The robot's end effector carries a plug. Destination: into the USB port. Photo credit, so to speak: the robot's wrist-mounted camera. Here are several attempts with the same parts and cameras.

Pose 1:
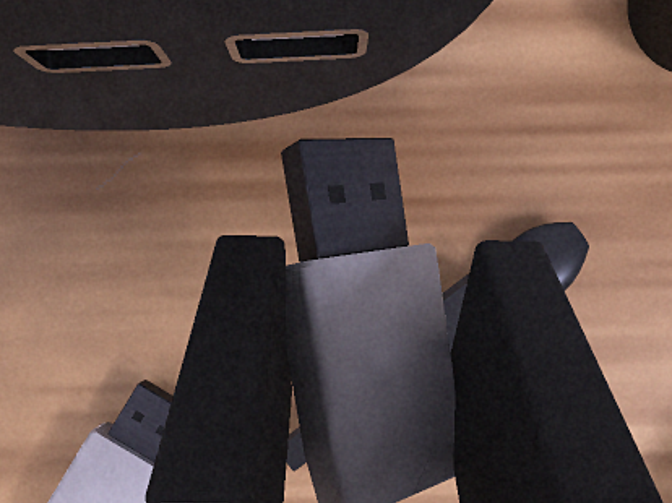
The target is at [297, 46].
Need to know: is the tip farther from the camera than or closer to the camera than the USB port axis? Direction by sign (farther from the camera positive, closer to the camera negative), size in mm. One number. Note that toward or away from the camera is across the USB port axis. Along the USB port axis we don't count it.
-0.1

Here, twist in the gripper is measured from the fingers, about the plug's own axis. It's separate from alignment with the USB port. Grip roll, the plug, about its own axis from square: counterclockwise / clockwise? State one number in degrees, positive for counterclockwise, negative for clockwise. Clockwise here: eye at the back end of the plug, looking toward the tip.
-31

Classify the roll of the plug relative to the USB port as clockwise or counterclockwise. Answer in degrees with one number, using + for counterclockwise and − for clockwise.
-31

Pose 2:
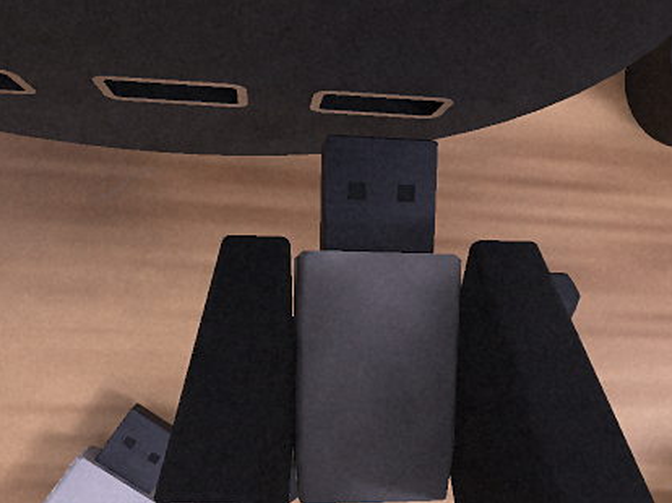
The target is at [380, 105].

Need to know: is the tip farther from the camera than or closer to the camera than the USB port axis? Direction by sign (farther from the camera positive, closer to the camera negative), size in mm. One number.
0.3

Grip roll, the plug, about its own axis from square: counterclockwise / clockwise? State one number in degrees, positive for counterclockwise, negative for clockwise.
-7

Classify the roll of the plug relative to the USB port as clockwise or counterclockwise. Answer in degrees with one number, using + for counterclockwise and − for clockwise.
0

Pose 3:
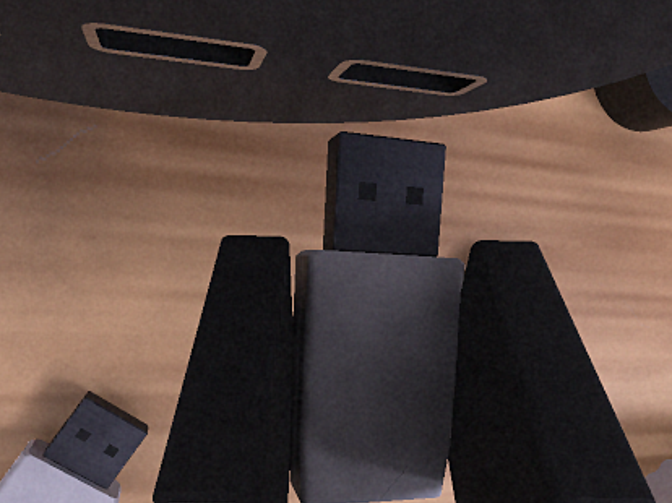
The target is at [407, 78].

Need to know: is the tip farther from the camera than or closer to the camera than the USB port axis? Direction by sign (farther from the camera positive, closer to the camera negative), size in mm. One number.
4.8

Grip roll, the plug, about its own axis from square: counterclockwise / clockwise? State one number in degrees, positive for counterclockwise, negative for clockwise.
-15

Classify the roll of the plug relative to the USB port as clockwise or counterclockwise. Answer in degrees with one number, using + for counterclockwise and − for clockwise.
1

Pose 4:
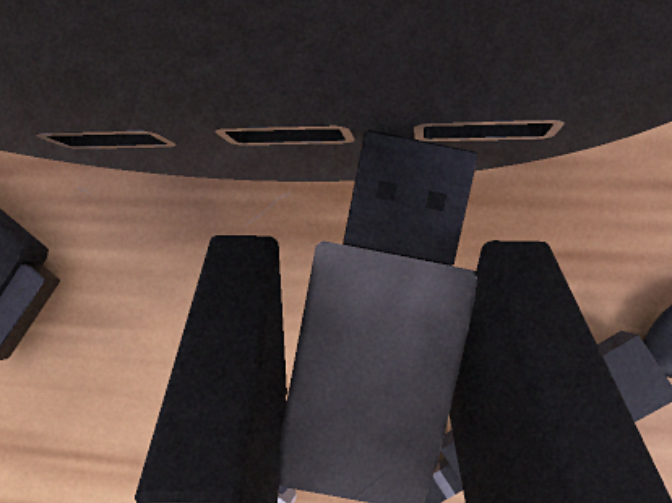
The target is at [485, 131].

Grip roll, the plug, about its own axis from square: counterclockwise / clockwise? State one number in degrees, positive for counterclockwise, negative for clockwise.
0

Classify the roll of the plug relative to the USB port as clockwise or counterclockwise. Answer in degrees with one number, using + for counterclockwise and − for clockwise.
-10

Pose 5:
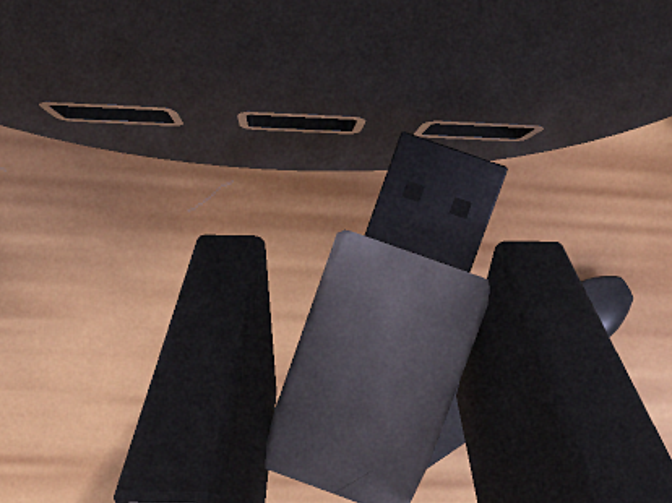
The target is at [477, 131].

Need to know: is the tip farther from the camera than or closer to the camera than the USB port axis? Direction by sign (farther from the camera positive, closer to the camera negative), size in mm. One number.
-8.1

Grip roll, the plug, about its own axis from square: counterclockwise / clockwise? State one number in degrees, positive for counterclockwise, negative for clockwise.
4

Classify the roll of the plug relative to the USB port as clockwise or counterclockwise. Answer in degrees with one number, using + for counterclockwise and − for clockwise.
9

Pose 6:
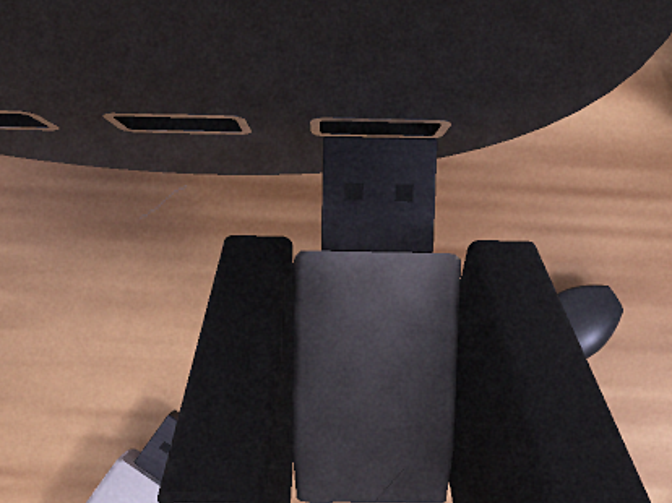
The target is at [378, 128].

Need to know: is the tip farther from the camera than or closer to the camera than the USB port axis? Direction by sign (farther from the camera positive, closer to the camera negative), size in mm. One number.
0.0

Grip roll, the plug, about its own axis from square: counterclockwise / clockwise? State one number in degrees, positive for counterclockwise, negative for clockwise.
0

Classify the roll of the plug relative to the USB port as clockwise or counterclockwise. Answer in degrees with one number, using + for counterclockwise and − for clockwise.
0
